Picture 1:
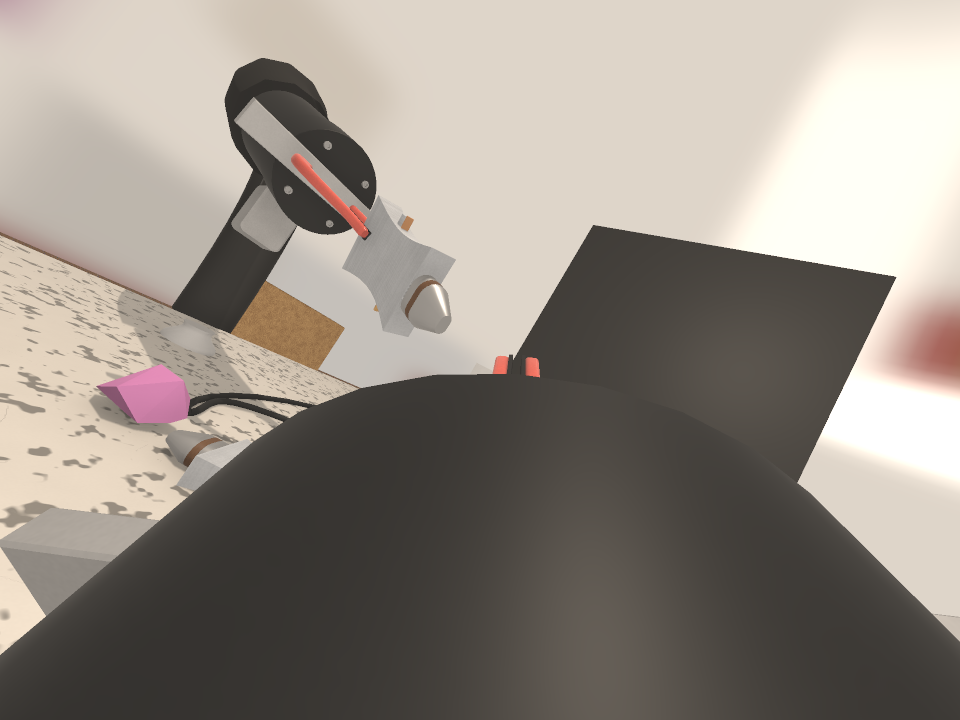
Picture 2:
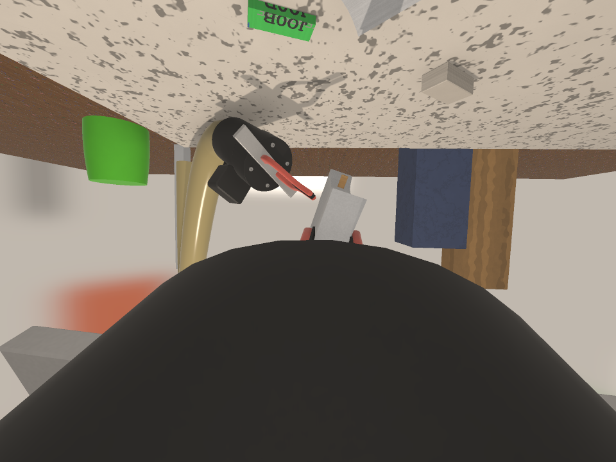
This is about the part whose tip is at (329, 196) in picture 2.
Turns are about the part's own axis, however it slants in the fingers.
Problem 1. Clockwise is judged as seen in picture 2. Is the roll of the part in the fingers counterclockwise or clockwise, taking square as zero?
clockwise
